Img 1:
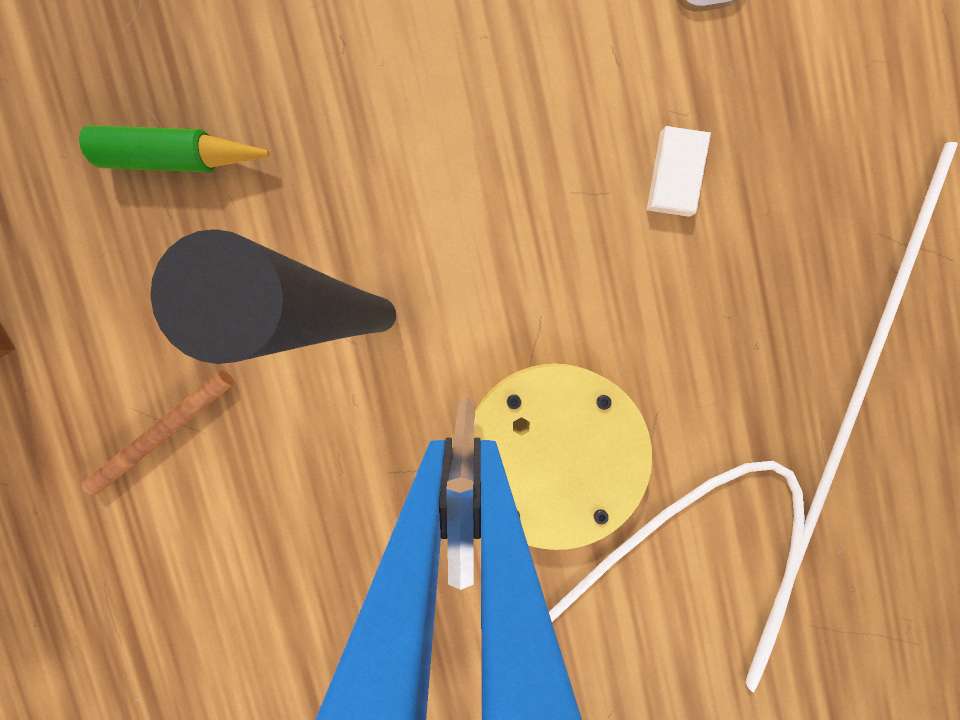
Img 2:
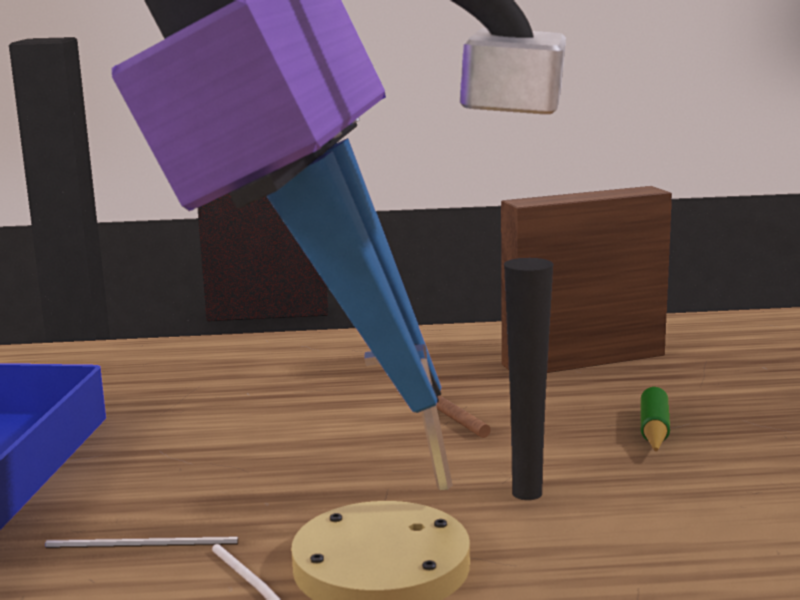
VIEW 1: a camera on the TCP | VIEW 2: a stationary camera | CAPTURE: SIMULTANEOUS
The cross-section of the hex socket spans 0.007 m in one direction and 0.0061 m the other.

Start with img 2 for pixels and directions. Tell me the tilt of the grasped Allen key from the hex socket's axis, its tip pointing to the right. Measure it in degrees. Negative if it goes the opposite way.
10

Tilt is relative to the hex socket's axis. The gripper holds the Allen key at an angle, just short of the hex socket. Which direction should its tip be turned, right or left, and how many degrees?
Left, 10 degrees
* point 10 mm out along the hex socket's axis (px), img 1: x=523, y=432
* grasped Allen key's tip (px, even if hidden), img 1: x=466, y=405
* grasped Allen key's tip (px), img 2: x=445, y=487
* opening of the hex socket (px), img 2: x=416, y=527
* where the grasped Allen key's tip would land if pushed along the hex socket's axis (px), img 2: x=445, y=505
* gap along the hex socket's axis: 8 mm
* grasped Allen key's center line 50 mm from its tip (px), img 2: x=421, y=376
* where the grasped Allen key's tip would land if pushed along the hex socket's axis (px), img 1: x=467, y=401
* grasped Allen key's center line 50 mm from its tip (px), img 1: x=461, y=475

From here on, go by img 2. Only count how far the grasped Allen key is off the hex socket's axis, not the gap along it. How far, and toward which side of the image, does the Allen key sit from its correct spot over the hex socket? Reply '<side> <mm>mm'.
right 12mm
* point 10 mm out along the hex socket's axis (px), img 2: x=416, y=504
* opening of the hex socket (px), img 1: x=521, y=426

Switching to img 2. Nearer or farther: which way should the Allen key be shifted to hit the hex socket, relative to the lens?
Nearer

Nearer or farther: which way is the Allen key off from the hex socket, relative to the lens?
Farther

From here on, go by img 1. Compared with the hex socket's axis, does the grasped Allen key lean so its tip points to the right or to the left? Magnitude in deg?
left, 1°
